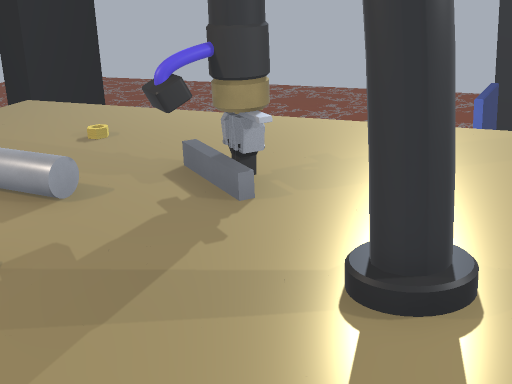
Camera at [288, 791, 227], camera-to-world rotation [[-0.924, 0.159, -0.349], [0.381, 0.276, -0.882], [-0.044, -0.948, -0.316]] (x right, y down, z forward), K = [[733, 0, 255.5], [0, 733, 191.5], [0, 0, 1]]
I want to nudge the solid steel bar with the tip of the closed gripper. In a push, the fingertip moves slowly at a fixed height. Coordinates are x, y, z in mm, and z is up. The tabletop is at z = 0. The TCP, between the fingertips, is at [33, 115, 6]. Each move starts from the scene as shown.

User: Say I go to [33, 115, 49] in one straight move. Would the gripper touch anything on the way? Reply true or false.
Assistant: false

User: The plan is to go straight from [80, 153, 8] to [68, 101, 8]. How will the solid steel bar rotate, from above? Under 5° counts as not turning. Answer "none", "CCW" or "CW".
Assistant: none

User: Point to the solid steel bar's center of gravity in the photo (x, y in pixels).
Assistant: [215, 167]

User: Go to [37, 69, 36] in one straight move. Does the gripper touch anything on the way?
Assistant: No.
